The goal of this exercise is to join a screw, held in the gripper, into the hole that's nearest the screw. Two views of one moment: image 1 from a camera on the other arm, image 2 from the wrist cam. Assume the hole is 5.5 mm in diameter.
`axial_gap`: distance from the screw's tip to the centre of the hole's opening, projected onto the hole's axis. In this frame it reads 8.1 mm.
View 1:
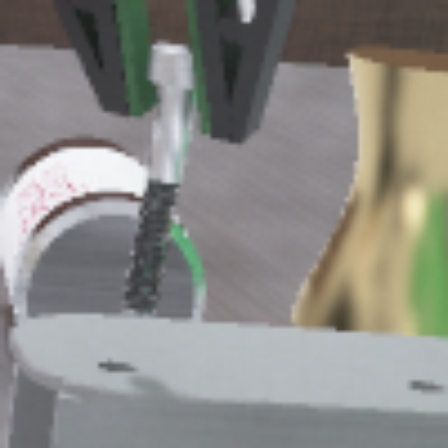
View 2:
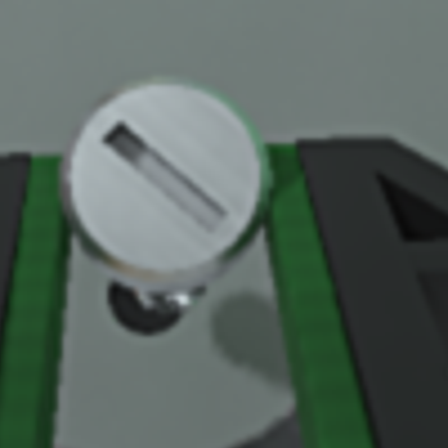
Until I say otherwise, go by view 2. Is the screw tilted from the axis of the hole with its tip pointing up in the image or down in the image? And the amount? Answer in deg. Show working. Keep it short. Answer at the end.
Tip at (169, 275)
30 mm back along its center line: (165, 193)
If it were straight, that would be at (156, 234)
The difference has a component of 40.6 px up in the image
At about 21.1 px/mm, that's 40.6 / 21.1 = 1.9 mm
Its top leans asin(1.9 / 30) = 4° that way, so its tip points down in the image
=> Down, 4°
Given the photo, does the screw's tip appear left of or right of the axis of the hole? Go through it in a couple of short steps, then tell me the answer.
Tip at (169, 275), hole at (147, 295)
Gap along the axis ≈ 8.1 mm
Pushed straight in, it lands at (172, 282)
Its miss has a component of 24.4 px right
Scale that way ≈ 14.82 px/mm
Offset = 24.4 / 14.82 = 1.6 mm
=> Right
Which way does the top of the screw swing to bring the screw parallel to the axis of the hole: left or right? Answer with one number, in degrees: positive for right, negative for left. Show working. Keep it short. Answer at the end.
Tip at (169, 275)
30 mm back along its center line: (165, 193)
If it were straight, that would be at (156, 234)
The difference has a component of 9.8 px right
At about 21.27 px/mm, that's 9.8 / 21.27 = 0.5 mm
Its top leans asin(0.5 / 30) = 1° that way, so its tip points left
=> -1
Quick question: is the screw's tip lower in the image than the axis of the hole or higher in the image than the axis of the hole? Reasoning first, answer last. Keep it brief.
Tip at (169, 275), hole at (147, 295)
Gap along the axis ≈ 8.1 mm
Pushed straight in, it lands at (172, 282)
Its miss has a component of 12.4 px up in the image
Scale that way ≈ 14.72 px/mm
Offset = 12.4 / 14.72 = 0.8 mm
=> Higher
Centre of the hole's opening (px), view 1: (116, 367)
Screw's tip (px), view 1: (138, 311)
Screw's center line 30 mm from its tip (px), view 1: (181, 84)
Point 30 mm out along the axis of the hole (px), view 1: (147, 145)
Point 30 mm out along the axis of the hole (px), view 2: (128, 264)
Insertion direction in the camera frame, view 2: [0.04, 0.24, 0.97]
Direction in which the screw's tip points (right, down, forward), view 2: [0.03, 0.30, 0.95]
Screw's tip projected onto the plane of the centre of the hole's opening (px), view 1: (130, 369)
